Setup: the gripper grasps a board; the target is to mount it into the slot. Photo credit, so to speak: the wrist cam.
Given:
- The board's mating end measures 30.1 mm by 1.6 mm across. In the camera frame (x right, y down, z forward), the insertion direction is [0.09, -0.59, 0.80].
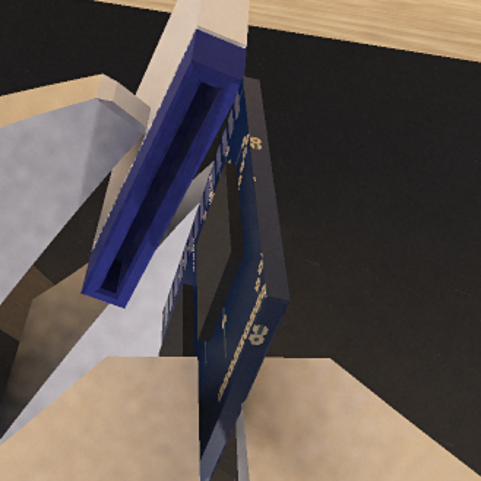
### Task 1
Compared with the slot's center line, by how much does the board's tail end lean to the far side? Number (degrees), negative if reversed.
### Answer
-3

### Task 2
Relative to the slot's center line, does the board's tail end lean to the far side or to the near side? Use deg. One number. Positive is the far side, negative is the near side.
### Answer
-3

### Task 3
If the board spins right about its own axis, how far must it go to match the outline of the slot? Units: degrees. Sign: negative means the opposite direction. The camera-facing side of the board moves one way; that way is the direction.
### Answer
7

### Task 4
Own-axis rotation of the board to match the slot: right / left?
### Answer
Right

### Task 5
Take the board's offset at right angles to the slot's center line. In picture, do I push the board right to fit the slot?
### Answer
No
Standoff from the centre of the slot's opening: 3.8 mm
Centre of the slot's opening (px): [154, 199]
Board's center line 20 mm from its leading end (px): [210, 344]
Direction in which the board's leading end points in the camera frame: [0.01, -0.57, 0.82]
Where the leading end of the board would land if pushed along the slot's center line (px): [209, 183]

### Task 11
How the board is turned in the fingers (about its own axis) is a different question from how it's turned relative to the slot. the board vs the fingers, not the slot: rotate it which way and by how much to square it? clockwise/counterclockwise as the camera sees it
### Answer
counterclockwise, 15°

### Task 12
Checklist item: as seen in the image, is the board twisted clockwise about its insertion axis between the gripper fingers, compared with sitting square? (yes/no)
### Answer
Yes
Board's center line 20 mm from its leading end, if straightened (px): [191, 350]
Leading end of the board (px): [206, 205]

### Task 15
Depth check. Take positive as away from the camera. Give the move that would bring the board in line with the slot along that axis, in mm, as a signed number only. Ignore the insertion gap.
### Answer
+3.2

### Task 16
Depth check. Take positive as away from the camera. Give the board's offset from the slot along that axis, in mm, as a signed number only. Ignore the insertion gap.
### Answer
-3.2
